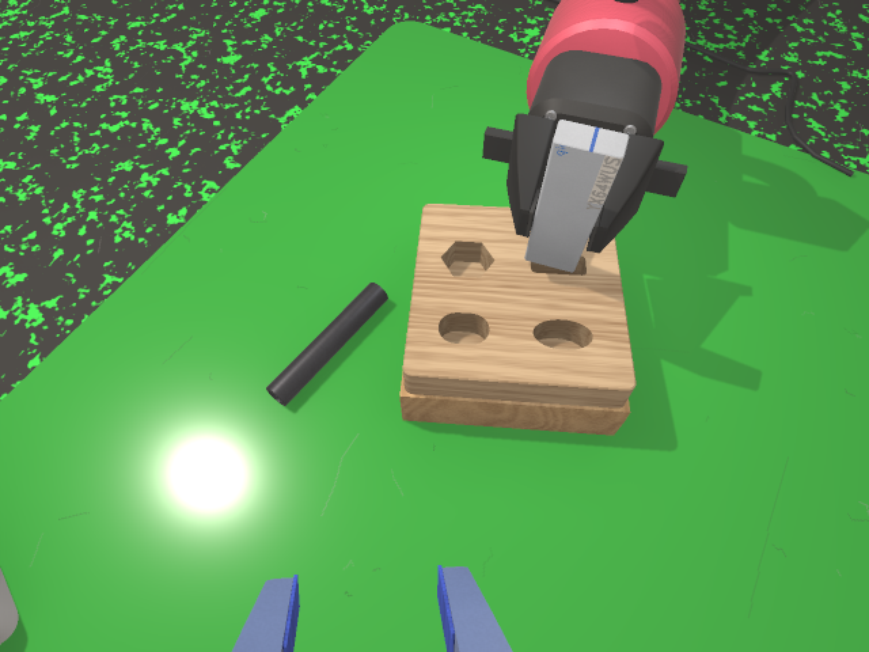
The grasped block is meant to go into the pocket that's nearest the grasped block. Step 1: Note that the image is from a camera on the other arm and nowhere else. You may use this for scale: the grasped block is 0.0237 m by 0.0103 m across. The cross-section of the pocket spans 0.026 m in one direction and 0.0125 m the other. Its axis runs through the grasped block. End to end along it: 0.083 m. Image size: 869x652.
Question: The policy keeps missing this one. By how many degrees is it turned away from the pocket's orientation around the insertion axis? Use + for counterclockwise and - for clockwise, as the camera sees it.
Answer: -14°
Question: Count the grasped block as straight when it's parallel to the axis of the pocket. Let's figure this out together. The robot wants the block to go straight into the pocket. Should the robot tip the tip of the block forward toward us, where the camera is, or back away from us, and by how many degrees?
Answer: Forward toward us, 14 degrees.
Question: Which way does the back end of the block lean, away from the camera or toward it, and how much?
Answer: Toward the camera, 14 degrees.
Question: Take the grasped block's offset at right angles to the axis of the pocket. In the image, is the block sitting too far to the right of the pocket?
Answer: No
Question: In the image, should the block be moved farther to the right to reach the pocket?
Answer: Yes
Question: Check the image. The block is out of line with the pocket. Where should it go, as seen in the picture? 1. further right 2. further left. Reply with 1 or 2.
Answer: 1
